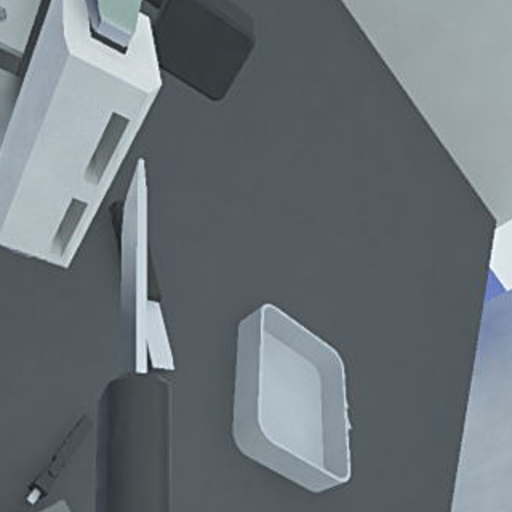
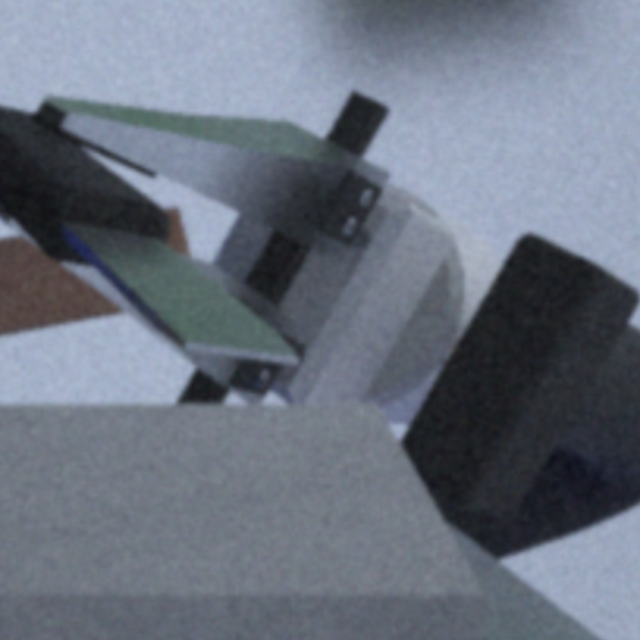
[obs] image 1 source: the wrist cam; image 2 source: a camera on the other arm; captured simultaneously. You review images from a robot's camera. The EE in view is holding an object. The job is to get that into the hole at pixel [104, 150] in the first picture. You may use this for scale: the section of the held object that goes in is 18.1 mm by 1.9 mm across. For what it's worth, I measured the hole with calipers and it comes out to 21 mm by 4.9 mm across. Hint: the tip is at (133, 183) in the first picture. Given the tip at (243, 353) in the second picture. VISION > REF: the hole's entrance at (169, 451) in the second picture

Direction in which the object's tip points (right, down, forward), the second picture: [0.35, 0.28, -0.90]
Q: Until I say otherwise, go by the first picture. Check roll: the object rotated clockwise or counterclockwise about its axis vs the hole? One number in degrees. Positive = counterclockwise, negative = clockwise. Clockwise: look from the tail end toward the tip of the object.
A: 15.5
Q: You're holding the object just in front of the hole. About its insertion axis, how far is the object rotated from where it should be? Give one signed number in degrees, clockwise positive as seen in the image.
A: -15.5°
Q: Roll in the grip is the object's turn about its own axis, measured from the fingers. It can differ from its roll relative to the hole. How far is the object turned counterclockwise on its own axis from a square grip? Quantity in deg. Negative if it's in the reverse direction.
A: -14.2
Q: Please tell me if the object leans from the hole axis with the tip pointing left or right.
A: Right
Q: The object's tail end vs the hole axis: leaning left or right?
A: Left
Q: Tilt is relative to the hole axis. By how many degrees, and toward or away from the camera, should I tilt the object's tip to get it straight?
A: 20.2 degrees, away from the camera.
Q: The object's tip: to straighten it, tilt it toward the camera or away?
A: Away, by 20.2°.
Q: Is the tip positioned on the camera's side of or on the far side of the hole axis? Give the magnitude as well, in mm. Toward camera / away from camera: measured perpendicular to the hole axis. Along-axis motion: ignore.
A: 9 mm to the camera's side
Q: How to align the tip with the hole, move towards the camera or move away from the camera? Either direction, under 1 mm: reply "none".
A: Away
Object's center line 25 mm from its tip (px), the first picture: (132, 282)
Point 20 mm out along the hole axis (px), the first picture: (108, 196)
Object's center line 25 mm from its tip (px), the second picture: (167, 286)
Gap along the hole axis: 28 mm
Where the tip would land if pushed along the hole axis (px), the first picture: (125, 117)
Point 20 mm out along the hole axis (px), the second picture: (162, 384)
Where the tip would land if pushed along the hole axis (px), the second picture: (271, 442)
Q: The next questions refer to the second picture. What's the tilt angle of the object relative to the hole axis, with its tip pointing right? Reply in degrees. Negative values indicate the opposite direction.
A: 18.7
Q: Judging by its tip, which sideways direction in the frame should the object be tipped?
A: Left
